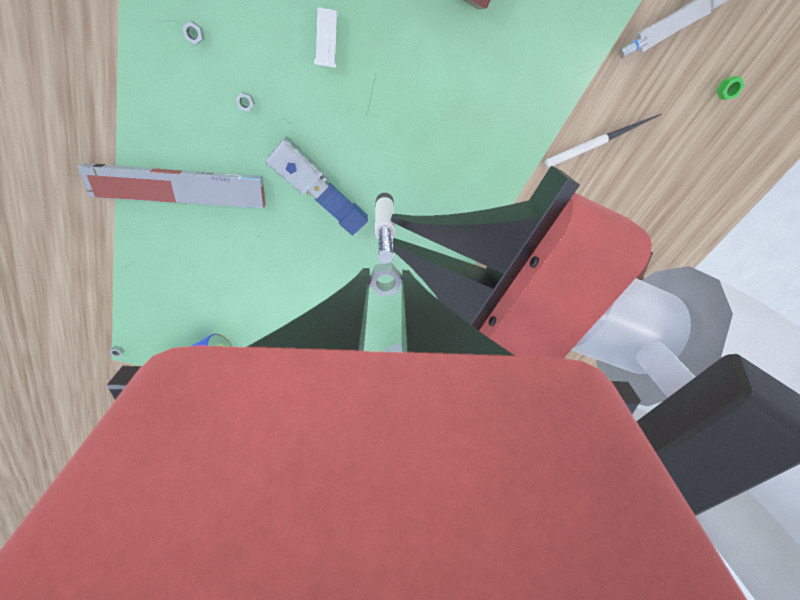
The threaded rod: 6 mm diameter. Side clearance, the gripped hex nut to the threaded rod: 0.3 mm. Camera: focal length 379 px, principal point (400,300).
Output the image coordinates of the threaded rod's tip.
(385,257)

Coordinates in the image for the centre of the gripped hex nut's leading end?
(385,275)

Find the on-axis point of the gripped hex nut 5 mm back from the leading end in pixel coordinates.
(385,283)

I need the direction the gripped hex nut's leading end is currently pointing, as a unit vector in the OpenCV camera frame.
[-0.08, -0.57, 0.82]

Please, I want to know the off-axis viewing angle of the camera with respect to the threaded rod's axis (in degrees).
28.5

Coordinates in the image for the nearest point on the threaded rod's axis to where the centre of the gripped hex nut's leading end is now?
(386,281)

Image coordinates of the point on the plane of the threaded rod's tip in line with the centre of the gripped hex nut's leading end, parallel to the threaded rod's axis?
(384,251)

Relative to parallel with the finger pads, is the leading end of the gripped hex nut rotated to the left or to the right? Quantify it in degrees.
4.2° left

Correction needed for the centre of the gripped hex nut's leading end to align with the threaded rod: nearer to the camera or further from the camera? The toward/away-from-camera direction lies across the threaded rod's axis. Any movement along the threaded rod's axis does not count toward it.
further

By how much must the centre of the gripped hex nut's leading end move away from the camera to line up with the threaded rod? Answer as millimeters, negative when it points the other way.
+2.5
